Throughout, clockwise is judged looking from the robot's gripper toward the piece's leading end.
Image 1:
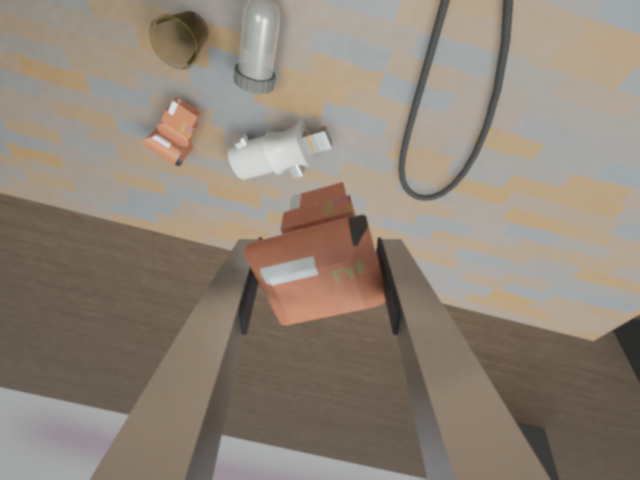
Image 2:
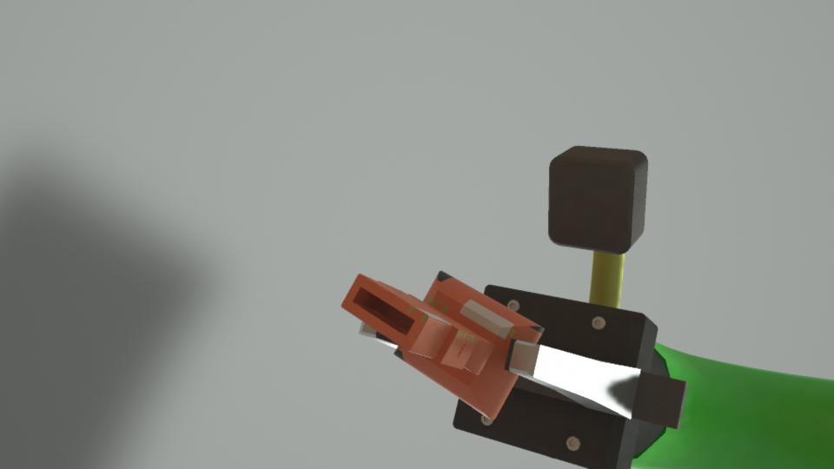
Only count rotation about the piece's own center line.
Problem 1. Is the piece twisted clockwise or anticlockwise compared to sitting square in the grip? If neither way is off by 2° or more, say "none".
Anticlockwise

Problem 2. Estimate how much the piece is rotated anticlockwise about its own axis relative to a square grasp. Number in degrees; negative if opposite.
17

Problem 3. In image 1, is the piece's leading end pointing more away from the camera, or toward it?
Away
